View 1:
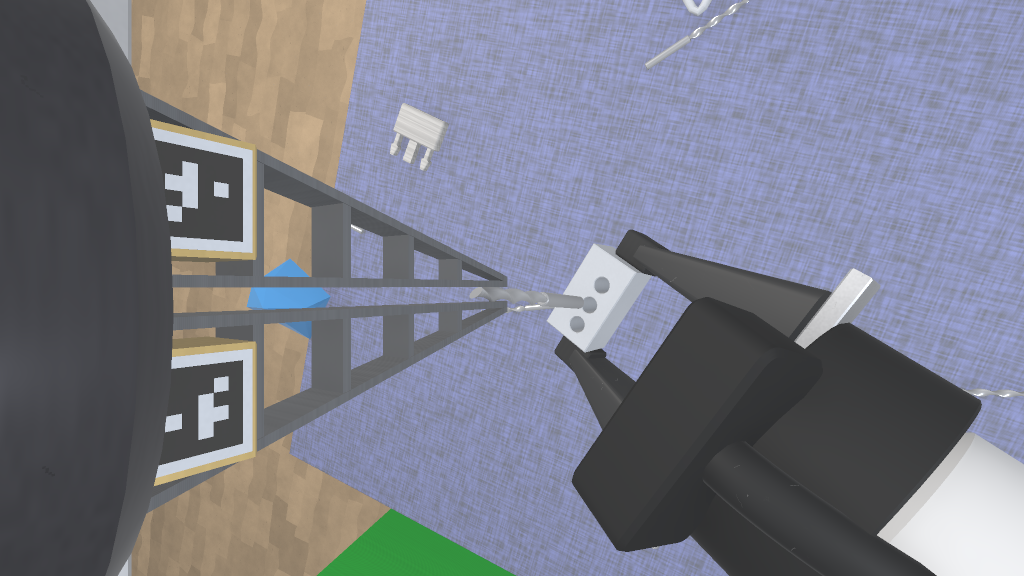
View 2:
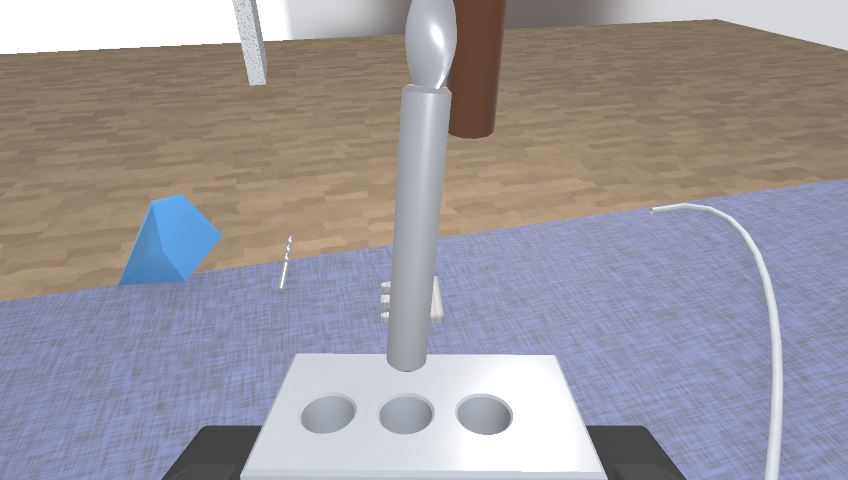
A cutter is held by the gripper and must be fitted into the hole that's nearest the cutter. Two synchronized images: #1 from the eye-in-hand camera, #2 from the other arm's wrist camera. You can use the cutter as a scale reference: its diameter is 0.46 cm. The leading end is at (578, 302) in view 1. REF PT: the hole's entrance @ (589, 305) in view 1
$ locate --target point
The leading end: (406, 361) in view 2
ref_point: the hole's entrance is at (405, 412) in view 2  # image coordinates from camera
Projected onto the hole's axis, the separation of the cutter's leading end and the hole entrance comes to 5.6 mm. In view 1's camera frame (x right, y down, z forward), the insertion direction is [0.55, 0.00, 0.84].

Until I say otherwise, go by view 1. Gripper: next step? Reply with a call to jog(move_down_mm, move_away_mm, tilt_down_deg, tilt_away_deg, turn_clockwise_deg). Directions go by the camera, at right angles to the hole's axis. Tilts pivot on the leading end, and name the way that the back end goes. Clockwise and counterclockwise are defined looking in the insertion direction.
jog(1.3, -1.5, 4, 3, 0)
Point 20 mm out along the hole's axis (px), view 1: (564, 307)
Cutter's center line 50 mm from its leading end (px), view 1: (510, 296)
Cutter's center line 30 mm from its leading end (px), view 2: (426, 91)
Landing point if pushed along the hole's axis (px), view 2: (406, 400)
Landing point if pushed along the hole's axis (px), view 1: (585, 302)
